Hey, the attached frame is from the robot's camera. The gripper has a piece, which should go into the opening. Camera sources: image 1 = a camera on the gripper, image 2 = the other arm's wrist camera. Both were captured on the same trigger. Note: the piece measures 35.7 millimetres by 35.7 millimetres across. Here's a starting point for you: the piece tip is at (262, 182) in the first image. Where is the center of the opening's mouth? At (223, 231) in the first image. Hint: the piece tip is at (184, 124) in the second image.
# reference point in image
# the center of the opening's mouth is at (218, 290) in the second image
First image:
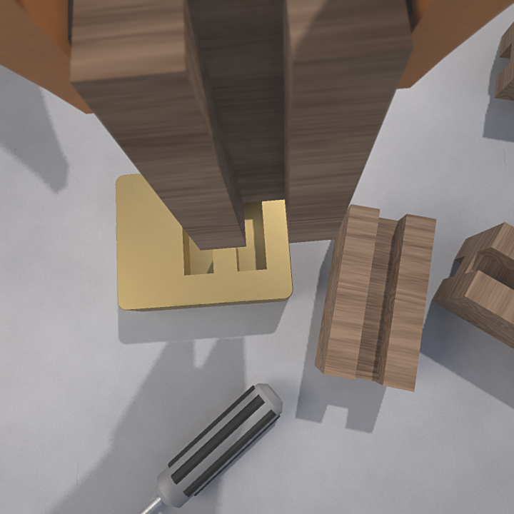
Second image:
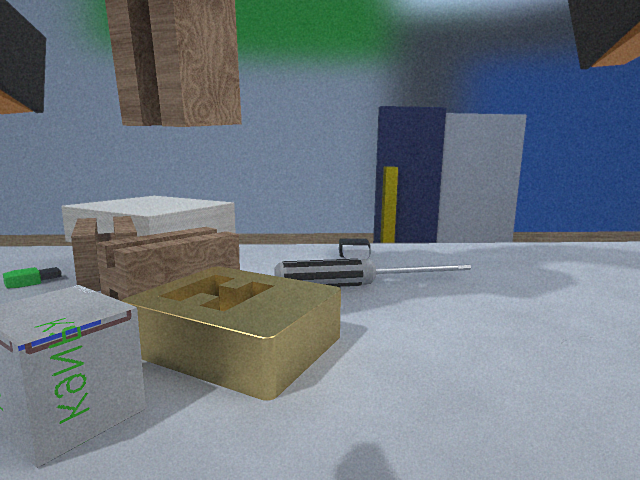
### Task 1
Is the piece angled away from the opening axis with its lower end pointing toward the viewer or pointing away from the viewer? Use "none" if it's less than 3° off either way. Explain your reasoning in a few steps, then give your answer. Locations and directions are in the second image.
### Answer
If it were straight, the piece would be seen about 93° from end-on
It's seen about 88° from end-on
Its tail end leans 93 - 88 = 5° toward the viewer, so its lower end points away from the viewer
So: Away
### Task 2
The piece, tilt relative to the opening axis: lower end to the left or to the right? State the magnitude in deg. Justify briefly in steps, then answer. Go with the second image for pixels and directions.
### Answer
Lower end at (184, 124)
30 mm back along its center line: (177, 51)
If it were straight, that would be at (180, 52)
The difference has a component of 2.8 px to the left
At about 2.48 px/mm, that's 2.8 / 2.48 = 1.1 mm
Its tail end leans asin(1.1 / 30) = 2° that way, so its lower end points to the right
So: Right, 2°
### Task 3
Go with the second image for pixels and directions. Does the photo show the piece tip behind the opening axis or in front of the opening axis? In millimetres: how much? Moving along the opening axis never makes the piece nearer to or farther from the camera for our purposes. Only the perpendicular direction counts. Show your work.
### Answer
The second image: lower end at (184, 124), opening at (218, 290)
The first image: lower end at (262, 182), opening at (223, 231)
Let g be the gap along the axis, d the offset away from the second image's camera, and s the offset to the right in the second image
s ≈ -11.3 mm
In the second image it looks 74.2 mm out along the axis: 0.95 g + 0.32 d + 0.01 s = 74.2
In the first image it looks 7.2 mm out along the axis: 0.24 g - 0.91 d - 0.33 s = 7.2
Solving: g = 73.0 mm, d = 15.4 mm
So: Behind, 15.4 mm
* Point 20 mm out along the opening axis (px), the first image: (217, 221)
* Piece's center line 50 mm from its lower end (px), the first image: (246, 55)
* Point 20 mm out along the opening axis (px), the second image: (217, 247)
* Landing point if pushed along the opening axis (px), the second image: (193, 282)
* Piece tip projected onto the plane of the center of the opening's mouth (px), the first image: (265, 236)
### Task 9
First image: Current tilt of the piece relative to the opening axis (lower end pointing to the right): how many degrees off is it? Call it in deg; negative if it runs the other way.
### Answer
2
